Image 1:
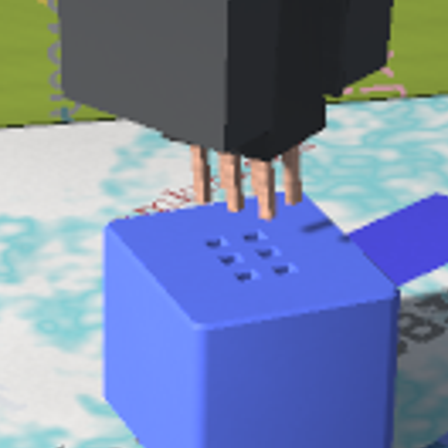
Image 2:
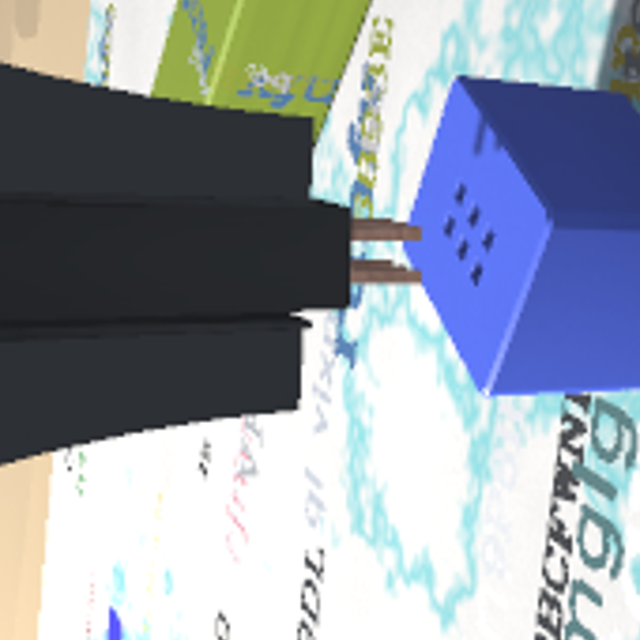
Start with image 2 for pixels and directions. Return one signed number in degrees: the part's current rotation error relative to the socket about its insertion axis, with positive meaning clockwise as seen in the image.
-29.8

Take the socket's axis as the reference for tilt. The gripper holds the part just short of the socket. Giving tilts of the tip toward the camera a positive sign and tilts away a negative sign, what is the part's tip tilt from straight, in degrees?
+5.0°

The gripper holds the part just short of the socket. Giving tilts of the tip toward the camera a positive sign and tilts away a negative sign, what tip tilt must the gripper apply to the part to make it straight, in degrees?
-5.0°

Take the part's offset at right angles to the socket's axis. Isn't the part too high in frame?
No

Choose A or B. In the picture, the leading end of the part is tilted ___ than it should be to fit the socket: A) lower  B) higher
B

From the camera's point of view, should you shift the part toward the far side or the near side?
The far side
